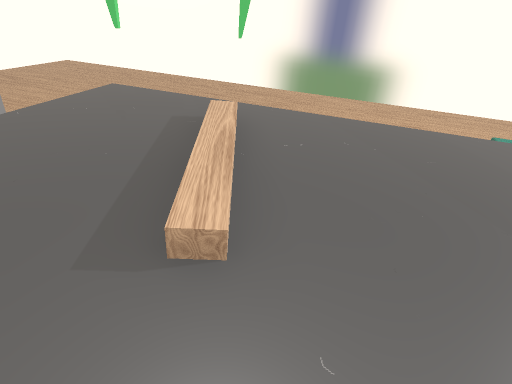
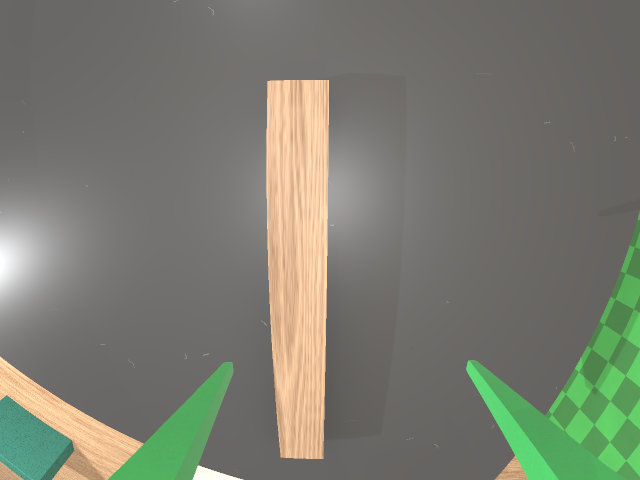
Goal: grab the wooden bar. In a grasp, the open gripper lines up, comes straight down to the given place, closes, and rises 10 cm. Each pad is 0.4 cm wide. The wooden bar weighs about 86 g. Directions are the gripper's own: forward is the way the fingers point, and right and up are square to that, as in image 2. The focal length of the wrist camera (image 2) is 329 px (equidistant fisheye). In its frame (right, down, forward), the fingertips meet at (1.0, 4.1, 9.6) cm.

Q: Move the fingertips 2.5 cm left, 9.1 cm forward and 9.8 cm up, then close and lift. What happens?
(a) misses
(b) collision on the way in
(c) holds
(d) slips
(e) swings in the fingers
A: c
